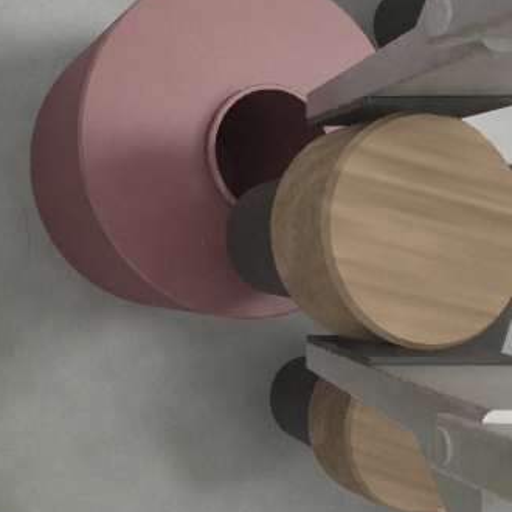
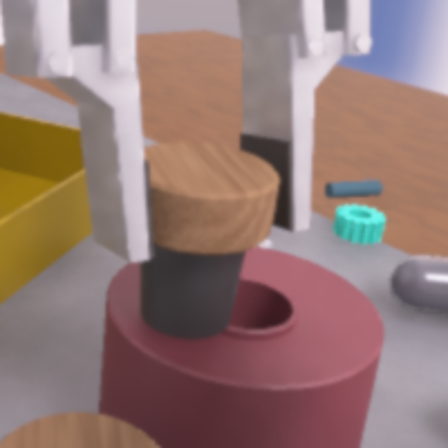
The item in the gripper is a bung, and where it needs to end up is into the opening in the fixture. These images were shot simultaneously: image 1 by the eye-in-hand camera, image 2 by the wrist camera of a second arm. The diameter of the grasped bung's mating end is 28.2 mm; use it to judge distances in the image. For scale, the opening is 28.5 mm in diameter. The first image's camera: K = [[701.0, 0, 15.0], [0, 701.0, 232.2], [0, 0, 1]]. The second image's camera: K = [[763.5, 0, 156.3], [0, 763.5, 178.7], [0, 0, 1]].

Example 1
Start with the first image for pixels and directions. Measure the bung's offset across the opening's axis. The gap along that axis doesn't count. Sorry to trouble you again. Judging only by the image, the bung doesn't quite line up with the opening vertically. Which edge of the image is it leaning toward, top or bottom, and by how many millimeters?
Bottom, 19.3 mm
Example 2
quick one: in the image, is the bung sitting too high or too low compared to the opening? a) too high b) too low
b
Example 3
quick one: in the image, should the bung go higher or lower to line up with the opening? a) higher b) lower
a
